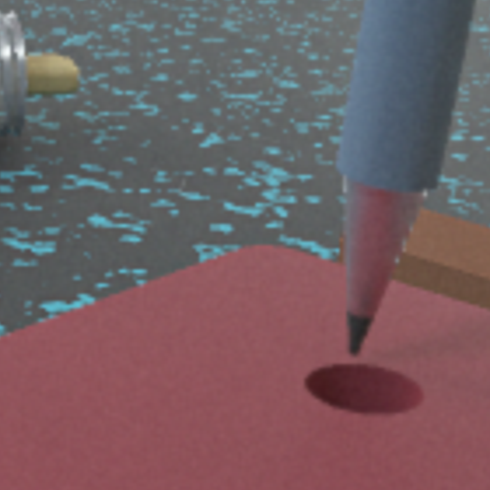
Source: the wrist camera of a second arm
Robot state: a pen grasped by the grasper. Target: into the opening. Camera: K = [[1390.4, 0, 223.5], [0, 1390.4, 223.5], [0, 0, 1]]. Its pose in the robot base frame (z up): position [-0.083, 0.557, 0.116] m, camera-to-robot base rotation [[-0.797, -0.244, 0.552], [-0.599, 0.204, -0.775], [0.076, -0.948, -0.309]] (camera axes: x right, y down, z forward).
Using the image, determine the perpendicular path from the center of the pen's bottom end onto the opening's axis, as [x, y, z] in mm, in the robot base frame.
[-4.4, 4.7, 0.0]
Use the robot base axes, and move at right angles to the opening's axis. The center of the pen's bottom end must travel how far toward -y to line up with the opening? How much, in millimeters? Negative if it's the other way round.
-5
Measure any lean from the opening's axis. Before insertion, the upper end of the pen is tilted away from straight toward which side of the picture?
Right
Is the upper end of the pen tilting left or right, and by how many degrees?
Right, 4 degrees
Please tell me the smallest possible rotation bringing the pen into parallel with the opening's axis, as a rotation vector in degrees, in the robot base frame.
[0, 4, 0]
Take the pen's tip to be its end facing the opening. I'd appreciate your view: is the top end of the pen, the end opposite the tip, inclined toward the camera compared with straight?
Yes
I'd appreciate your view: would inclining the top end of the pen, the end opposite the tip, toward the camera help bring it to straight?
No
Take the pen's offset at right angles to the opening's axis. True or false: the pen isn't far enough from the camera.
False
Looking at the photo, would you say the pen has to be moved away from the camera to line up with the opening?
No
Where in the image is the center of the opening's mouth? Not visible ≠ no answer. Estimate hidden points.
(364, 388)
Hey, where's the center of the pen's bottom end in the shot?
(353, 353)
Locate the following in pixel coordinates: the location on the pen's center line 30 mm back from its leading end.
(404, 84)
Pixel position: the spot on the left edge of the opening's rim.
(304, 380)
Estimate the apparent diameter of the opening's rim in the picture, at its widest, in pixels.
120 px
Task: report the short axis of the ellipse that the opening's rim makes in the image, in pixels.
49 px
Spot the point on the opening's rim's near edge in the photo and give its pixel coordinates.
(361, 413)
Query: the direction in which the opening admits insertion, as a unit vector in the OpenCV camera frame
[-0.08, 0.95, 0.31]
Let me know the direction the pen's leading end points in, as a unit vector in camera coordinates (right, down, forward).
[-0.14, 0.93, 0.35]
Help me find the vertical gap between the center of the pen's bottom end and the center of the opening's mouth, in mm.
1 mm
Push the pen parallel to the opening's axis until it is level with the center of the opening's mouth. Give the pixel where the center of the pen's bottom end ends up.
(352, 362)
